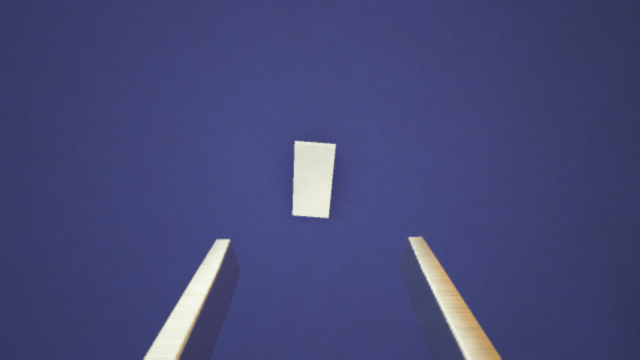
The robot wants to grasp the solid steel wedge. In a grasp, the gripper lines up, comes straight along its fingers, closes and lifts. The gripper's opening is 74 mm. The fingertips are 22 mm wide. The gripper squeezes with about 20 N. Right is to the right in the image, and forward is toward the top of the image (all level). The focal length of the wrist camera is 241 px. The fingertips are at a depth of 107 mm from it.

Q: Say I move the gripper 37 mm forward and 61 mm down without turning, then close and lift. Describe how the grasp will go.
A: The fingers miss it, and close on air.

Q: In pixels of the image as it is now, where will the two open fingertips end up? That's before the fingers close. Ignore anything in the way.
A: [267, 178] and [372, 177]

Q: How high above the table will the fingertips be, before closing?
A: 25 mm

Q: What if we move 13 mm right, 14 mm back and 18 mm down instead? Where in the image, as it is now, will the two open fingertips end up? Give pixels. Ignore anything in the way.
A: [273, 274] and [416, 272]

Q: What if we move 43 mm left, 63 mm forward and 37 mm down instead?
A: [186, 134] and [309, 133]

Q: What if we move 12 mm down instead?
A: [244, 250] and [394, 247]

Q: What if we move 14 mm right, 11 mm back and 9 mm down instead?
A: [272, 274] and [426, 271]

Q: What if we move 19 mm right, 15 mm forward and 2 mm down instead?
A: [280, 221] and [443, 219]

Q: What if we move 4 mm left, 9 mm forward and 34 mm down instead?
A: [250, 225] and [376, 224]

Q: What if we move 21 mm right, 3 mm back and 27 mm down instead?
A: [290, 248] and [423, 246]

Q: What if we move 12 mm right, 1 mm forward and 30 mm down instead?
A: [276, 240] and [405, 238]
